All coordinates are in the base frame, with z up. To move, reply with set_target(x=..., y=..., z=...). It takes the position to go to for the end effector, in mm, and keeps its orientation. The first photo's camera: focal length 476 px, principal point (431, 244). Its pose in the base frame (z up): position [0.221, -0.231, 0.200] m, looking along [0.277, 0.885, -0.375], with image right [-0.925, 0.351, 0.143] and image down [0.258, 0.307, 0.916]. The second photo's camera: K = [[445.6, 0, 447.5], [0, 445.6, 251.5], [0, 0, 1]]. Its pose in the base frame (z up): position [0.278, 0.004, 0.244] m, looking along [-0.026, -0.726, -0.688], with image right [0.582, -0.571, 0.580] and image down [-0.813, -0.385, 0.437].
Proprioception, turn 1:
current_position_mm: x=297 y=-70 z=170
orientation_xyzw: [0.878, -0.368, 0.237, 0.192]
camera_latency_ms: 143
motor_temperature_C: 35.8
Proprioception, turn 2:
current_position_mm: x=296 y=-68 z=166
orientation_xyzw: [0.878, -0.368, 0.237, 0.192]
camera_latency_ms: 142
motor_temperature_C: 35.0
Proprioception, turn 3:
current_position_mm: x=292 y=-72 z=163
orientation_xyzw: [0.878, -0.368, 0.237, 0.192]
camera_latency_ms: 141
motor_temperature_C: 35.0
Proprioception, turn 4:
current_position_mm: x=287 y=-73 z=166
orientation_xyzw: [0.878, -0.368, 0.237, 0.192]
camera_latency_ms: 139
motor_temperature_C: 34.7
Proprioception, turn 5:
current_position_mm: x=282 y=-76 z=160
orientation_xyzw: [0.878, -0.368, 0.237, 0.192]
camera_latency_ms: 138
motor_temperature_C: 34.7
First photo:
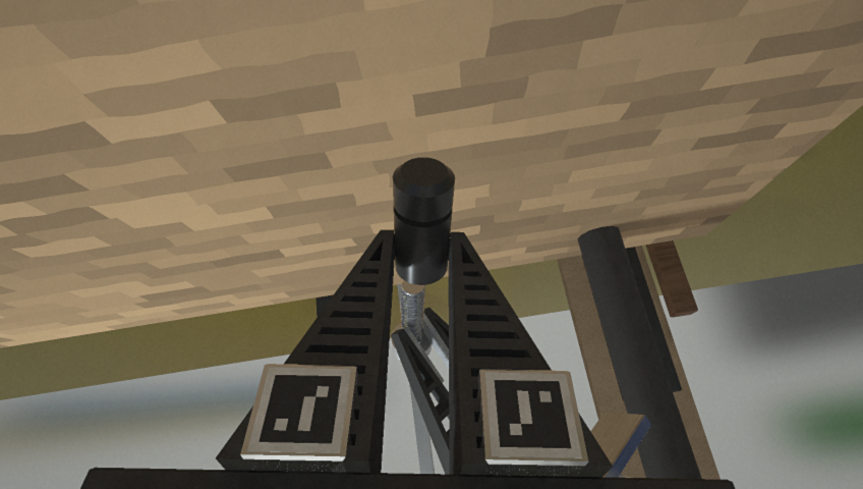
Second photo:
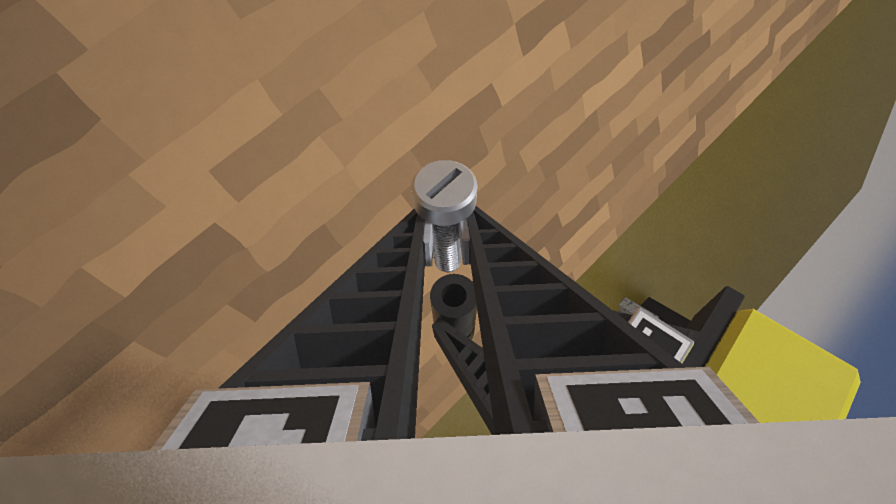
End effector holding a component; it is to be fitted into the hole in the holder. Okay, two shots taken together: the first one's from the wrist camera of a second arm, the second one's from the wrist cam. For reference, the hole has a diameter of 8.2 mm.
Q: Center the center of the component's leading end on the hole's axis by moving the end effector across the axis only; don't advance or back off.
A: set_target(x=280, y=-77, z=164)
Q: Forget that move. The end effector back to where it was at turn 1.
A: set_target(x=297, y=-70, z=170)
